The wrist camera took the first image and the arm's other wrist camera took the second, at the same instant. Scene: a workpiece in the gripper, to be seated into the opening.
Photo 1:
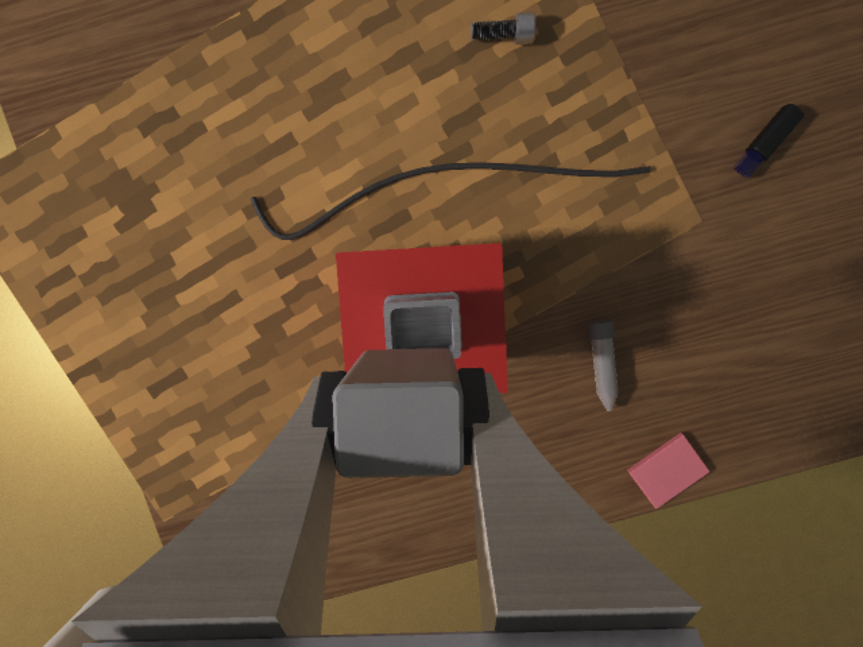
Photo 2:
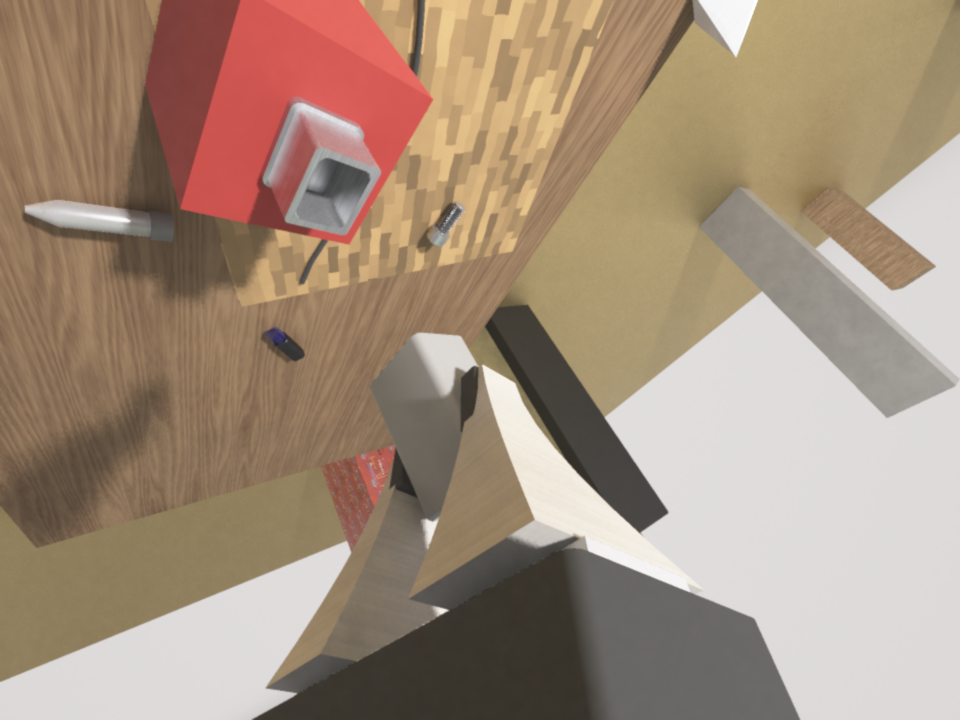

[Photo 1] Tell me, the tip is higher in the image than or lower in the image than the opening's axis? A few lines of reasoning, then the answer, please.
Tip at (407, 382), opening at (422, 330)
Gap along the axis ≈ 88.5 mm
Pushed straight in, it lands at (415, 340)
Its miss has a component of 9.7 px down in the image
Scale that way ≈ 2.04 px/mm
Offset = 9.7 / 2.04 = 4.8 mm
=> lower
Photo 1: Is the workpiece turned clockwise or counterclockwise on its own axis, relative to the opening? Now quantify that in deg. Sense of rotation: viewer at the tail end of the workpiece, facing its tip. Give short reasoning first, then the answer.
Across its tip, its midline runs from (364, 383) to (450, 381)
Matched to the opening, that would run from (365, 385) to (450, 380)
So it's rolled about 2° clockwise
=> clockwise, 2°
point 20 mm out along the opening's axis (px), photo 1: (421, 336)
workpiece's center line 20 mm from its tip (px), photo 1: (404, 399)
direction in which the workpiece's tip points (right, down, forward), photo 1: [0.00, -0.11, 0.99]
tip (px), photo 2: (414, 360)
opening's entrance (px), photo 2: (333, 195)
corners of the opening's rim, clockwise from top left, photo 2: (322, 155), (373, 174), (342, 229), (292, 217)
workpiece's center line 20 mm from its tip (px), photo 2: (441, 412)
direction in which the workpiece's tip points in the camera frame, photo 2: [-0.46, -0.79, 0.40]
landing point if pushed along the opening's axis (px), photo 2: (326, 186)
